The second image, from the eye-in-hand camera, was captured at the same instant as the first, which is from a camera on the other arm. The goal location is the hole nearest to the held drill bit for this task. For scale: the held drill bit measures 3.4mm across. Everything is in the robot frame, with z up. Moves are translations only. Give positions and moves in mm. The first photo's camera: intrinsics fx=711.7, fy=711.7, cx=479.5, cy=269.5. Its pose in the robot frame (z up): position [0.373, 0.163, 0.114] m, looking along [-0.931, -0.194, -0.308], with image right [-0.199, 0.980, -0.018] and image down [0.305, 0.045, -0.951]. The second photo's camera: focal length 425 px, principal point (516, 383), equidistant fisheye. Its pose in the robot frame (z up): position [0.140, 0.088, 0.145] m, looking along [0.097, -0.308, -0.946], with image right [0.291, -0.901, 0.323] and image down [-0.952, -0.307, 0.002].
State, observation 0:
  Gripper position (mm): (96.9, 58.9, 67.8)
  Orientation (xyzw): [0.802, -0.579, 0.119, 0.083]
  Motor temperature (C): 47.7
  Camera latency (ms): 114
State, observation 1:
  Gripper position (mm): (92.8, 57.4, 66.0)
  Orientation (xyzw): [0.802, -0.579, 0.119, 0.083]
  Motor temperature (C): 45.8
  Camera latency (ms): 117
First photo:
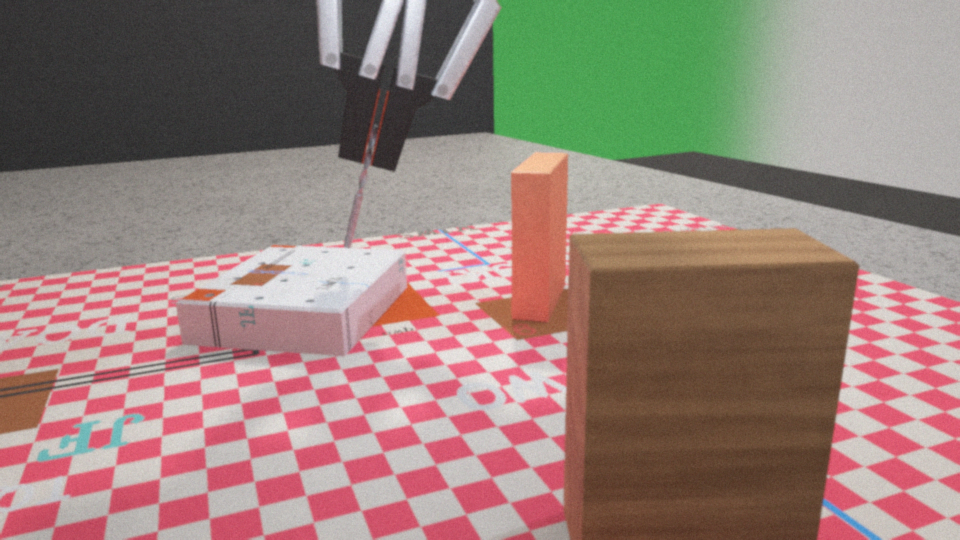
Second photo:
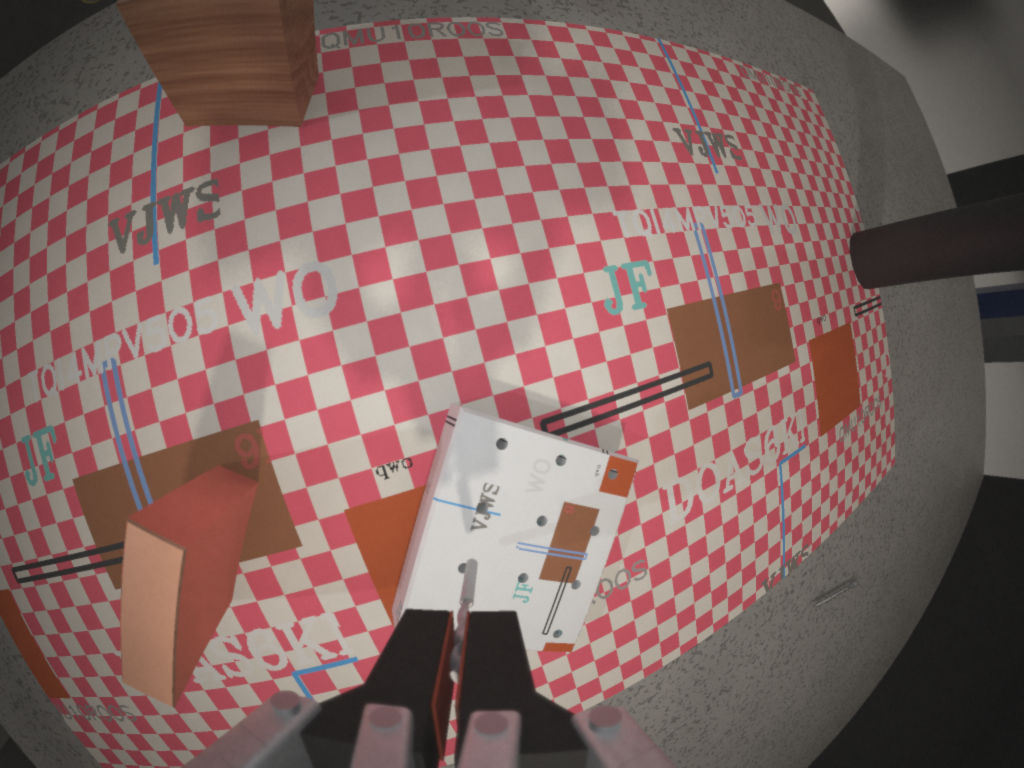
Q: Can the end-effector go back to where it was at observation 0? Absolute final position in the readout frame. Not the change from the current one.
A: (96.9, 58.9, 67.8)
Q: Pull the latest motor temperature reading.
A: 45.8 C
